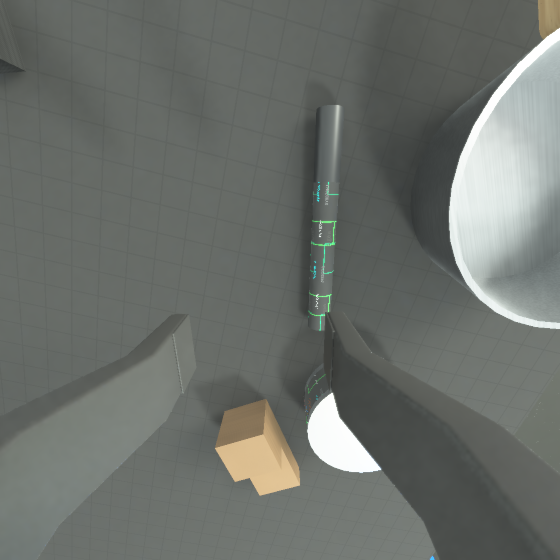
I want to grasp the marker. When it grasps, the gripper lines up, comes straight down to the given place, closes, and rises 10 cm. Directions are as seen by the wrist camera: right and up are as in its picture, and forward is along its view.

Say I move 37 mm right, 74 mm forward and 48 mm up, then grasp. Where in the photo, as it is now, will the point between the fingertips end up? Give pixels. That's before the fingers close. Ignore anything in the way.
(323, 243)

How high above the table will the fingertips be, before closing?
8 mm

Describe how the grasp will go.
It's held firmly, and lifts cleanly.

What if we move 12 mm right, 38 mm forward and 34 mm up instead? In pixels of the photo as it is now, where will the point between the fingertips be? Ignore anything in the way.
(286, 260)

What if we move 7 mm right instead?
(276, 340)

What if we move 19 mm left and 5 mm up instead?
(208, 327)

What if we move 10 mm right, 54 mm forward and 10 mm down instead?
(282, 336)

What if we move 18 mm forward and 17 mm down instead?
(261, 367)

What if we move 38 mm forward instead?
(264, 324)

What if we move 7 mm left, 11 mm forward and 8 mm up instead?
(244, 315)

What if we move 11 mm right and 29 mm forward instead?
(284, 327)
